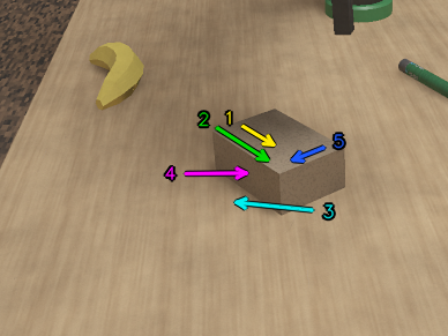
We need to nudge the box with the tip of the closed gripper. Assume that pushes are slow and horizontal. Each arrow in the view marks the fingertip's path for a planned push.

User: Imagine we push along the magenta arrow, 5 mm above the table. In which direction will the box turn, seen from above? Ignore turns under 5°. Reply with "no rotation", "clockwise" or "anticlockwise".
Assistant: clockwise
